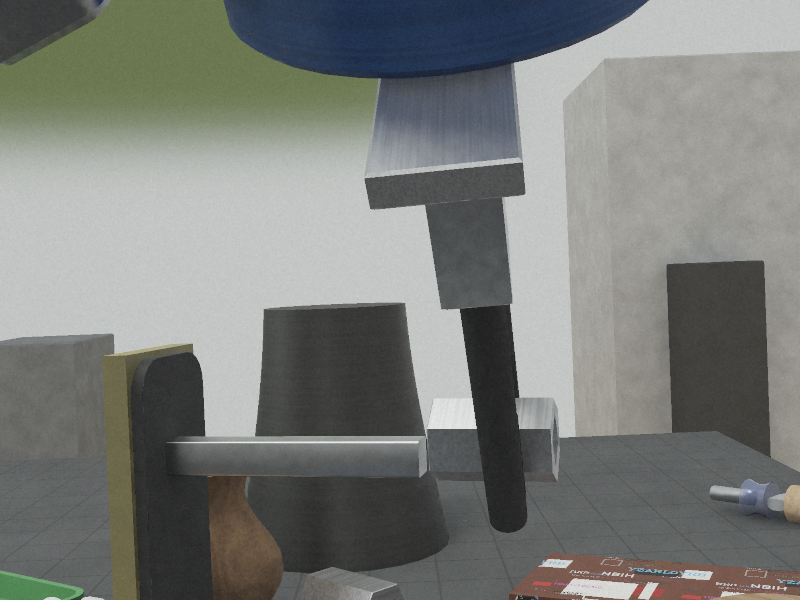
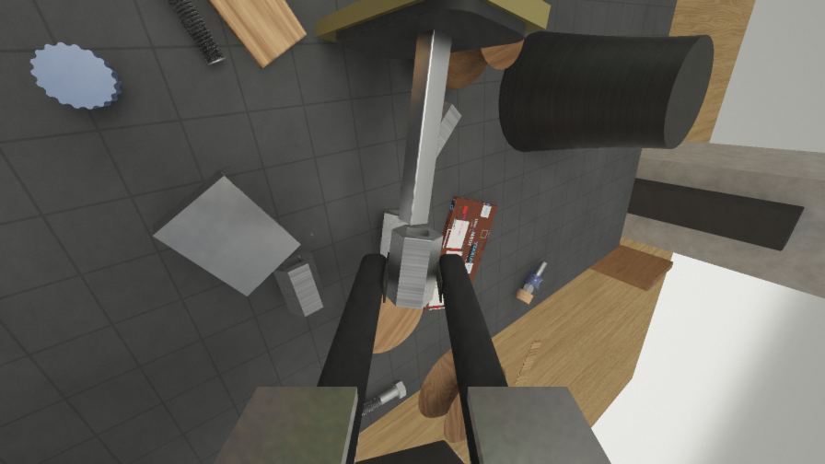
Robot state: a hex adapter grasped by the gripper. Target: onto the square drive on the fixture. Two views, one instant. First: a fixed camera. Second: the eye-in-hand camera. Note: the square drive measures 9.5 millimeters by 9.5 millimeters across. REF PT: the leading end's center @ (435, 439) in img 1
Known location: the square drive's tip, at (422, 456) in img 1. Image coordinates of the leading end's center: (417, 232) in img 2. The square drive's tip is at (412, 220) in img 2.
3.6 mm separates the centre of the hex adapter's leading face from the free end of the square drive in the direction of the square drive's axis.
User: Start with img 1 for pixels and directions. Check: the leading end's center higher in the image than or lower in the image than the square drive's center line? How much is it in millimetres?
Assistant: 4 mm higher
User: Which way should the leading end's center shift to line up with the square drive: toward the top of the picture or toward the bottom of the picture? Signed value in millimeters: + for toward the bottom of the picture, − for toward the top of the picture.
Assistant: 4
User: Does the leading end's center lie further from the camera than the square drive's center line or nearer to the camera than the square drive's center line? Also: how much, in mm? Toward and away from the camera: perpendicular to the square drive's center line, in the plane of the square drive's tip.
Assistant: 1 mm nearer
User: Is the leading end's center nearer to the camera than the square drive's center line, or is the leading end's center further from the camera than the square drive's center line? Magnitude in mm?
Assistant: 1 mm nearer
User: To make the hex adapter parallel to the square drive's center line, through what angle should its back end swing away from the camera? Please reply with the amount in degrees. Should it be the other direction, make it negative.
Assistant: 1.0
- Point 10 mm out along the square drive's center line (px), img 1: (460, 456)
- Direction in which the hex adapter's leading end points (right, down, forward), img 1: [-0.97, 0.03, 0.25]
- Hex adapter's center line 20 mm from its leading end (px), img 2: (411, 274)
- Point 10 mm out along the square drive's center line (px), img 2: (410, 242)
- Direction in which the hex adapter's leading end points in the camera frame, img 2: [0.13, -0.95, -0.30]
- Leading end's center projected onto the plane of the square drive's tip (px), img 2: (418, 223)
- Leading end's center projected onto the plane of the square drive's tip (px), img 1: (421, 439)
